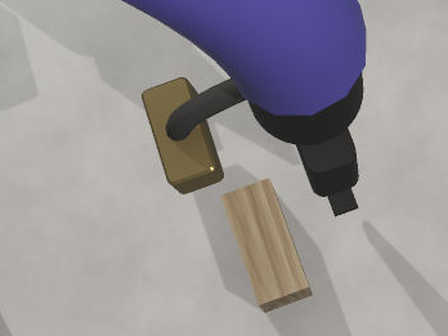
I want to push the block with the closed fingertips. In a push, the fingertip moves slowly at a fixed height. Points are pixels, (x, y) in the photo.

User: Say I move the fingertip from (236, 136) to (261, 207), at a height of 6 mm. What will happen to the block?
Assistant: It slides along with almost no turn.
